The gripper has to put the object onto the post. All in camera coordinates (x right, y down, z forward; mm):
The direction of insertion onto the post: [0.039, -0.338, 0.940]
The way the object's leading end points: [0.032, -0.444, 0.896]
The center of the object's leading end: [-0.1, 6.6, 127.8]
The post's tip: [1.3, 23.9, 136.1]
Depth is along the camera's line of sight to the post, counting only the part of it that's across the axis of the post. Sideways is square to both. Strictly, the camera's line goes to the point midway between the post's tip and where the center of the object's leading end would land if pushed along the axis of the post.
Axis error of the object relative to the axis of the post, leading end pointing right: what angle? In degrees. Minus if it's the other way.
-1
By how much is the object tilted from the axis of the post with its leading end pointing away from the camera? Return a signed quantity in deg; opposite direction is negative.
-7
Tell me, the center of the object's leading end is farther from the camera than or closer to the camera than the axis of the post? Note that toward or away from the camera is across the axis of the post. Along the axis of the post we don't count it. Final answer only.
closer
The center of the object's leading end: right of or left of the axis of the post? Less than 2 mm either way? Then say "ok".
left
